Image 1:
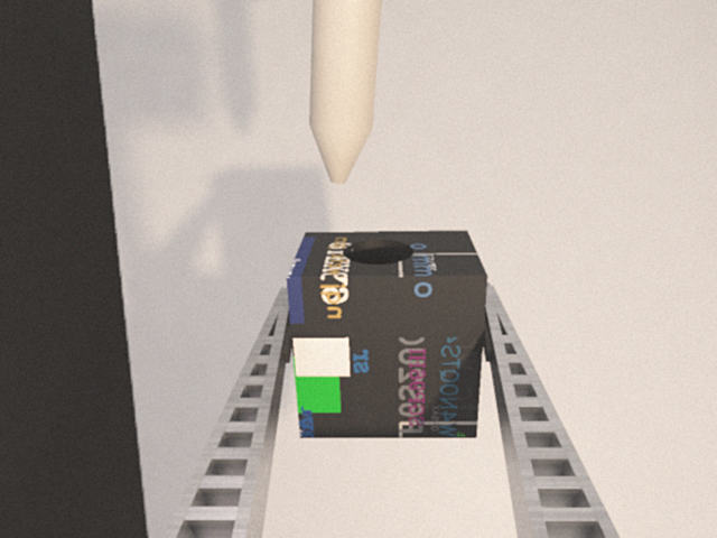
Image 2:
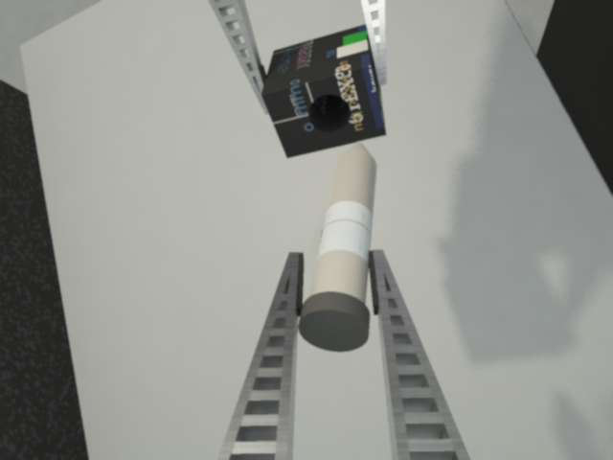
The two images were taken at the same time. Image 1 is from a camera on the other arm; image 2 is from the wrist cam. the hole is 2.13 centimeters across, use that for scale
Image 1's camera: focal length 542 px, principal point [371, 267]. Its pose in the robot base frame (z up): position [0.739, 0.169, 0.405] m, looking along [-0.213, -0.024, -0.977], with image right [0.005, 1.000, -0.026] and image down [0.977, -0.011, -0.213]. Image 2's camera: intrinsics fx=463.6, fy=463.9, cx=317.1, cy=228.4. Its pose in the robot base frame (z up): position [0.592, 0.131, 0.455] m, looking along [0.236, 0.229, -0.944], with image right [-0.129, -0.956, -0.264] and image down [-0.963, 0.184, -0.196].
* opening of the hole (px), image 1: [378, 251]
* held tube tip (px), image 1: [338, 181]
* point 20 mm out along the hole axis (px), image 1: [377, 185]
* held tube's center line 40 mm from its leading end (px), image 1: [345, 39]
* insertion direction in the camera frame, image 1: [0.02, 0.93, 0.38]
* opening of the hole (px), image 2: [330, 114]
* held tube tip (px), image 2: [359, 146]
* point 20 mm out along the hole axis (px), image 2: [328, 136]
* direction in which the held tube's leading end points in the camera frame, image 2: [0.14, -0.68, 0.72]
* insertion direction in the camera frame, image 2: [0.04, -0.68, 0.73]
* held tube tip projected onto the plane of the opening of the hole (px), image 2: [358, 126]
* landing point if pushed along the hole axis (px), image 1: [340, 240]

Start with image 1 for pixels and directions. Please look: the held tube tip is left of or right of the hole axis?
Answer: left

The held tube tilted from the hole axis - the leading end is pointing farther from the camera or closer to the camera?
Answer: farther

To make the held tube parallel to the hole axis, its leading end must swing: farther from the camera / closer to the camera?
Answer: closer

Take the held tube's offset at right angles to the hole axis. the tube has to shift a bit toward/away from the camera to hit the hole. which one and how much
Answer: toward, 10.6 mm

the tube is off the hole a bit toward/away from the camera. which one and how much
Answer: away, 10.6 mm

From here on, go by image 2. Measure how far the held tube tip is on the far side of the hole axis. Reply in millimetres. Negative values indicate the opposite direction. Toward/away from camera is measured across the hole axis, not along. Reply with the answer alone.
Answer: 6.6

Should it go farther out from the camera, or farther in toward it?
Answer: Farther in toward the camera, 6.6 mm.

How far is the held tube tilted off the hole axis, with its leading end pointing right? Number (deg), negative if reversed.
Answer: 6

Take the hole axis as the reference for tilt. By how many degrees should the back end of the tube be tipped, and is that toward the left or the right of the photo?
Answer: 6°, toward the right.
